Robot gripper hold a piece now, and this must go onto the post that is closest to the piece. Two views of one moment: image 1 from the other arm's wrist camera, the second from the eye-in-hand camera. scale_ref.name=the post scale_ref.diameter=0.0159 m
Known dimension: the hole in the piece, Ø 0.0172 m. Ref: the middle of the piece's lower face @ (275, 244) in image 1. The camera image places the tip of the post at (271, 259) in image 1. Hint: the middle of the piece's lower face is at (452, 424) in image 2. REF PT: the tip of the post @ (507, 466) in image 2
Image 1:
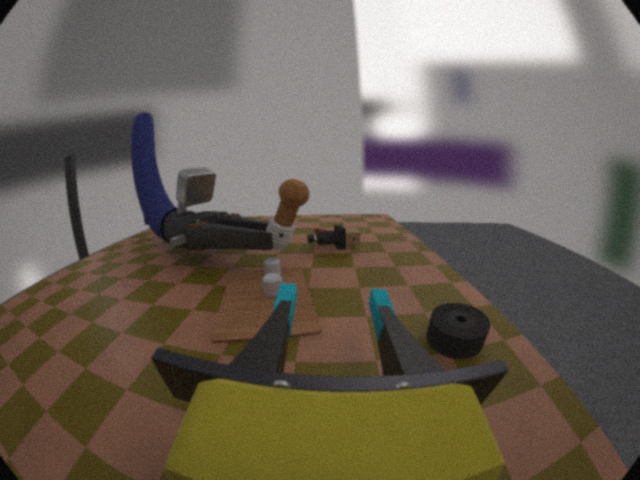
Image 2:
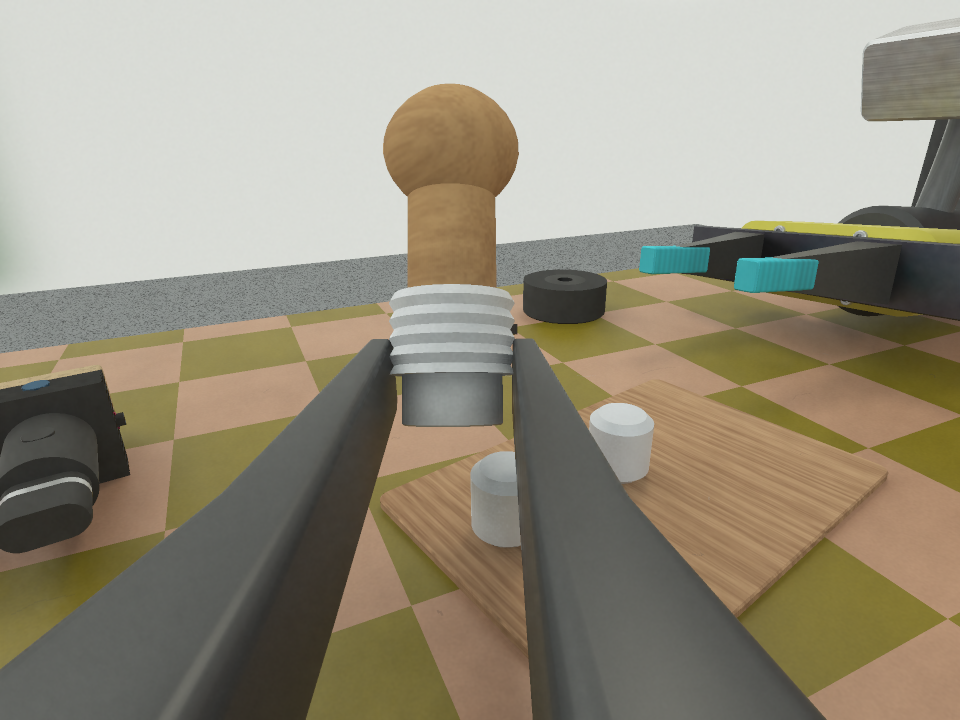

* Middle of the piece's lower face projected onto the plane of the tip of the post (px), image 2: (454, 473)
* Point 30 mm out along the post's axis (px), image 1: (268, 229)
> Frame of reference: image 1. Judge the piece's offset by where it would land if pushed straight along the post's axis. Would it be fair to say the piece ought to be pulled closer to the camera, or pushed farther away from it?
pulled
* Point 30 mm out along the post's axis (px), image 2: (508, 335)
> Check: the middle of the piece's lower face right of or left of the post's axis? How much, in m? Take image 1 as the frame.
Right, 0.0048 m
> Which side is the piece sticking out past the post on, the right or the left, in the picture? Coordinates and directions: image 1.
right
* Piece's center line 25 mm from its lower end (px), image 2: (452, 302)
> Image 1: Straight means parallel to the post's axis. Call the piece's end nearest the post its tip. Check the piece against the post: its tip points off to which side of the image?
Left
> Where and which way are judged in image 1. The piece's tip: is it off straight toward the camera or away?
Away, by 17°.
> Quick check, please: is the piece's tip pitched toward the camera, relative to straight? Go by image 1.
No
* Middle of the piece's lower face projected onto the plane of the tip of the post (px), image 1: (275, 255)
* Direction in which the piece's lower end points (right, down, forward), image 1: [-0.38, 0.81, 0.45]
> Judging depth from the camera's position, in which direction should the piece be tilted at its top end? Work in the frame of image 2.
Toward the camera's position
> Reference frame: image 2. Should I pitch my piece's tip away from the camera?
Yes.
